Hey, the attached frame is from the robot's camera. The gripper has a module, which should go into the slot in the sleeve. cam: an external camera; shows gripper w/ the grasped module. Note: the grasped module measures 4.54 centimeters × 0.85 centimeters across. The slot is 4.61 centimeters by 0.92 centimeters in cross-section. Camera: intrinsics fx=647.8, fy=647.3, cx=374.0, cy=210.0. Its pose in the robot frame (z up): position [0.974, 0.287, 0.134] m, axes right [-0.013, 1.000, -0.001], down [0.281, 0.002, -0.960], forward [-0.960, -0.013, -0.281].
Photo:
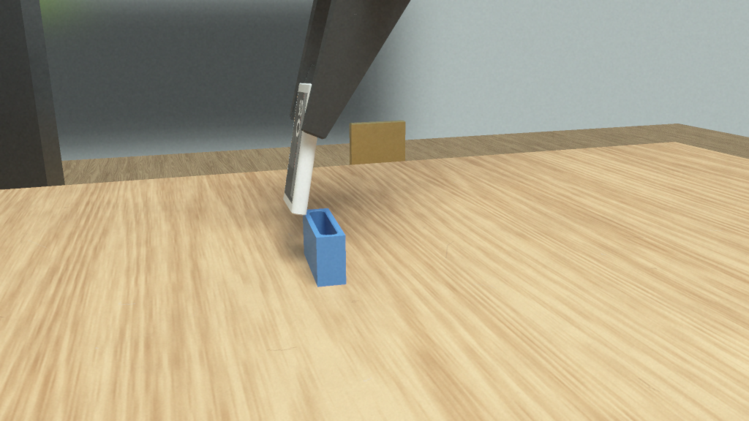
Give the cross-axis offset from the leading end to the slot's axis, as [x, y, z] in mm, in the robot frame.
[16.5, 17.9, 0.0]
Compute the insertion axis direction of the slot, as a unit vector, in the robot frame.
[0.00, 0.00, -1.00]
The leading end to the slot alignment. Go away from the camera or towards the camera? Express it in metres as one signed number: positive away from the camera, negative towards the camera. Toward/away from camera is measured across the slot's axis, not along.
-0.019
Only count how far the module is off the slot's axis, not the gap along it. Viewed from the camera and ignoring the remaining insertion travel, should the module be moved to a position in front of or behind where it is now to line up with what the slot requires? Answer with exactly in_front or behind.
in_front
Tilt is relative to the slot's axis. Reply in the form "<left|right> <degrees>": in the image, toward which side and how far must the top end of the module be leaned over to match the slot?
left 10
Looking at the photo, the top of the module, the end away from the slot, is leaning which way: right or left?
right
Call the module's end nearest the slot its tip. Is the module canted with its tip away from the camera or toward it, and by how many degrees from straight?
Tip toward the camera, 6°
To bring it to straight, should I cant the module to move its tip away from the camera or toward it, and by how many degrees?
Tip away from the camera, 6°
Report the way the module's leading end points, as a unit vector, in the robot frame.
[0.12, -0.16, -0.98]
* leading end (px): (294, 207)
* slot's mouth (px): (322, 221)
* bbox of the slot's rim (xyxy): [309, 210, 337, 234]
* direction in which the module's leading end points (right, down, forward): [-0.16, 0.97, 0.16]
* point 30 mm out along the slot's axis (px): (321, 168)
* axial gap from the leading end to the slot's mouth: 0.004 m
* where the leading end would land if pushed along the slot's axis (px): (294, 213)
